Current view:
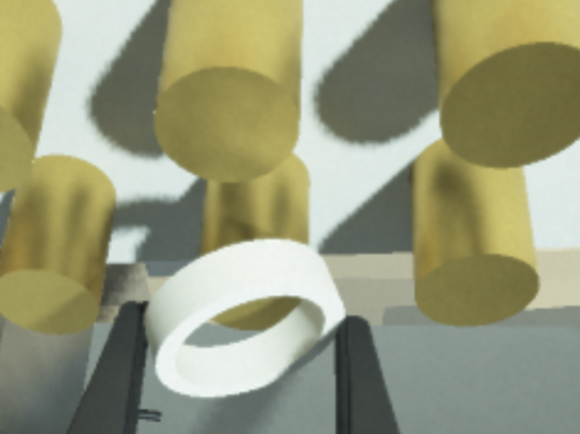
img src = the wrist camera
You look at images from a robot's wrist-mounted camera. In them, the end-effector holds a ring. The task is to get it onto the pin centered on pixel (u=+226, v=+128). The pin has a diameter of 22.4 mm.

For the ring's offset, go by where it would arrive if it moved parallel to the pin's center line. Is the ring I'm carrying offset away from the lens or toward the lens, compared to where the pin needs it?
It's offset away from the lens.
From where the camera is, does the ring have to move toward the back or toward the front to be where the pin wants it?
front
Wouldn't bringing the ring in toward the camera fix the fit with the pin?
Yes
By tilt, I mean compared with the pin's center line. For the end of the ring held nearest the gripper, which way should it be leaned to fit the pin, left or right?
left
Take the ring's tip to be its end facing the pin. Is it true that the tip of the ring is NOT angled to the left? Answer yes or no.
no
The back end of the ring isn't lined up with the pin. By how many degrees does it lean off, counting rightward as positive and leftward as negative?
+20°
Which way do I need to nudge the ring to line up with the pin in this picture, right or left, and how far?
Left, 4 mm
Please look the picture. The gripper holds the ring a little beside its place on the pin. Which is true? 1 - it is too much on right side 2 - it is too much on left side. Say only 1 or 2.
1
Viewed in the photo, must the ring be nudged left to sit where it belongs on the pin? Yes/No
Yes
